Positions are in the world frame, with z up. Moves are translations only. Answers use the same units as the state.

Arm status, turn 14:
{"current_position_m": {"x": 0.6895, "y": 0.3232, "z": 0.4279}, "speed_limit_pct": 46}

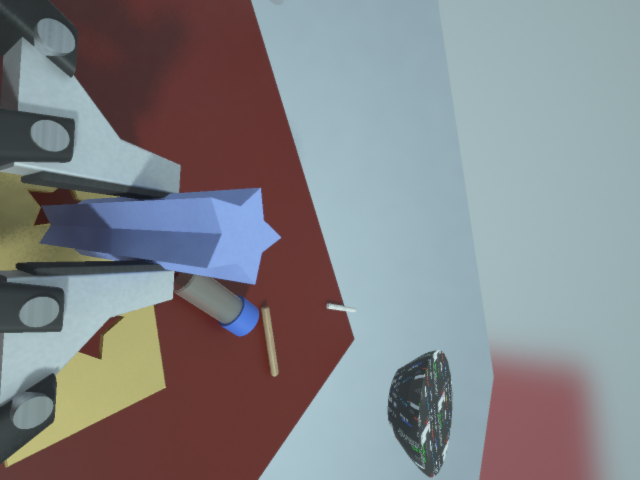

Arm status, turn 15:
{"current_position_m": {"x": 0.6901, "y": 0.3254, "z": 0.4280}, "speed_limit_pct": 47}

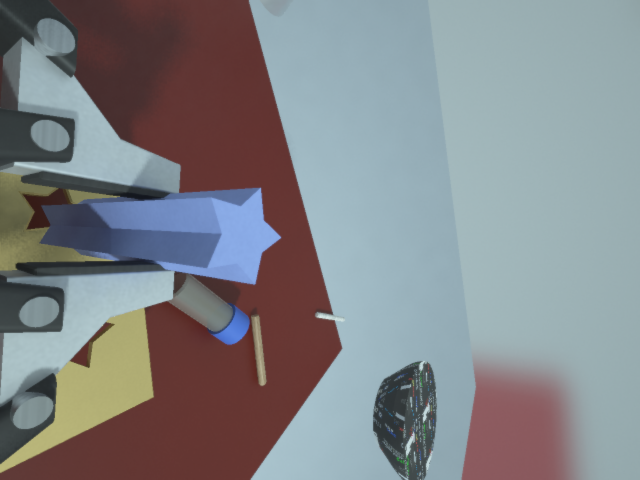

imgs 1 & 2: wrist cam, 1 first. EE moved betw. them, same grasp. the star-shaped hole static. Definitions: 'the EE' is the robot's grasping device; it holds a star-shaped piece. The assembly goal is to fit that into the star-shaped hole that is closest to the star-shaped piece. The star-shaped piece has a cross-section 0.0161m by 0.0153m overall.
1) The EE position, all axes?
{"x": 0.6901, "y": 0.3254, "z": 0.4280}
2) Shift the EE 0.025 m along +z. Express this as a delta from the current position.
{"x": 0.0000, "y": 0.0000, "z": 0.0250}
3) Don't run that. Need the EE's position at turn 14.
{"x": 0.6895, "y": 0.3232, "z": 0.4279}
